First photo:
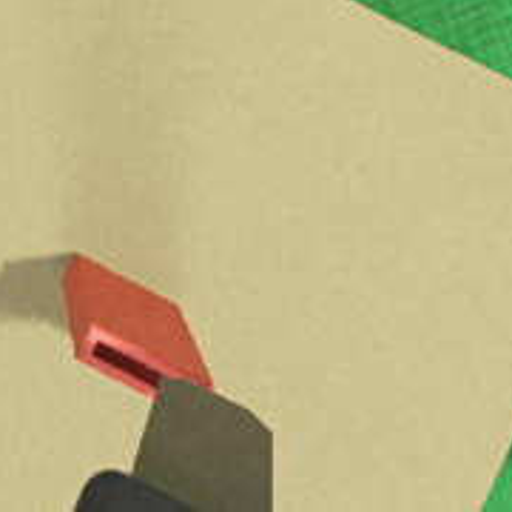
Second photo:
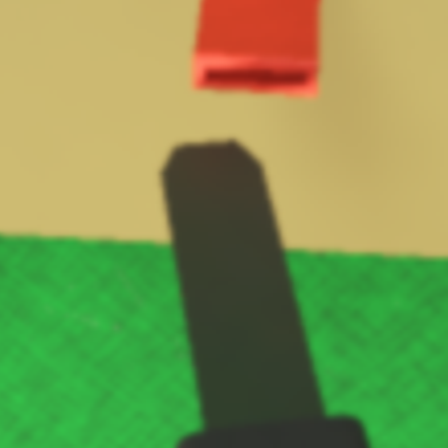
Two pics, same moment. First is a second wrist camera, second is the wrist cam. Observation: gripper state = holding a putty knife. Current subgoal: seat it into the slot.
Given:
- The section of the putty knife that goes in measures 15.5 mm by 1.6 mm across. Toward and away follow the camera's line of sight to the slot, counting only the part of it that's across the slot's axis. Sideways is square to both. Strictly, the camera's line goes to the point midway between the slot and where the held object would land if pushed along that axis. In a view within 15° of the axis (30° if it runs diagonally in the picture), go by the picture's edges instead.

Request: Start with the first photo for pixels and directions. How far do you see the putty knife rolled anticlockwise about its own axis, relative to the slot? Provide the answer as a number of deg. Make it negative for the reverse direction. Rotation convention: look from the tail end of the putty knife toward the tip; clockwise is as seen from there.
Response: 3
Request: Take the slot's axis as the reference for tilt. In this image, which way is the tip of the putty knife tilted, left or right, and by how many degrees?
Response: Right, 7 degrees
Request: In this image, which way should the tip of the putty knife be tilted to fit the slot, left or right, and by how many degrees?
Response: Left, 7 degrees
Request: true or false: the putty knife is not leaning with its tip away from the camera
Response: false
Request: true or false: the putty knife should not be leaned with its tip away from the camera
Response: true
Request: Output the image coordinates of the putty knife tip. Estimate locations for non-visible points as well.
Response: (216, 396)
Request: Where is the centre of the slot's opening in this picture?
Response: (145, 374)
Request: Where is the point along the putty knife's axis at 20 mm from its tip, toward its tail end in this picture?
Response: (211, 432)
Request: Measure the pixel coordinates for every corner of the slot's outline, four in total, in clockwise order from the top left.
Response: (97, 339), (201, 393), (193, 409), (89, 355)
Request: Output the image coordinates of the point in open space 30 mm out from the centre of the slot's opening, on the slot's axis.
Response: (167, 443)
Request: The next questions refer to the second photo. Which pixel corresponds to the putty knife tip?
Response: (205, 143)
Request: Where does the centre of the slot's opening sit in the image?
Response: (256, 76)
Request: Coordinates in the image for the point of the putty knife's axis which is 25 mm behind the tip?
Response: (225, 237)
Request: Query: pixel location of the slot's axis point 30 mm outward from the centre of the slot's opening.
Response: (247, 183)
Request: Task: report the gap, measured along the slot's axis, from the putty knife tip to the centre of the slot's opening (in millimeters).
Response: 12.5 mm
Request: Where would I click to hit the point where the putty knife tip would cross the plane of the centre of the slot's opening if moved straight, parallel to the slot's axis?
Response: (210, 101)
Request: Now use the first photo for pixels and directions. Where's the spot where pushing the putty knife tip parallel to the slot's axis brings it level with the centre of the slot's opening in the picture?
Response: (204, 369)
